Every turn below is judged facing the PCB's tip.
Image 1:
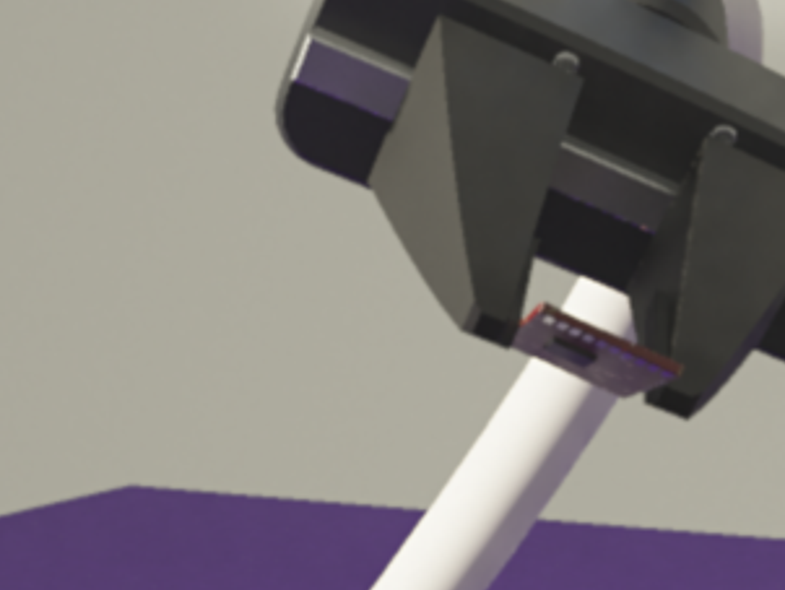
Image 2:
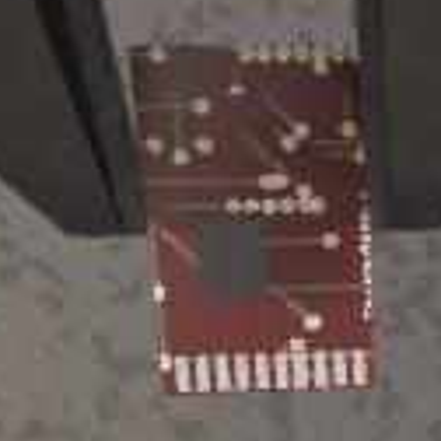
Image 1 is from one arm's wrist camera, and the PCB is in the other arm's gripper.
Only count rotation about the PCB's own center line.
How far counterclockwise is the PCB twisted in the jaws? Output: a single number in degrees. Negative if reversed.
-3
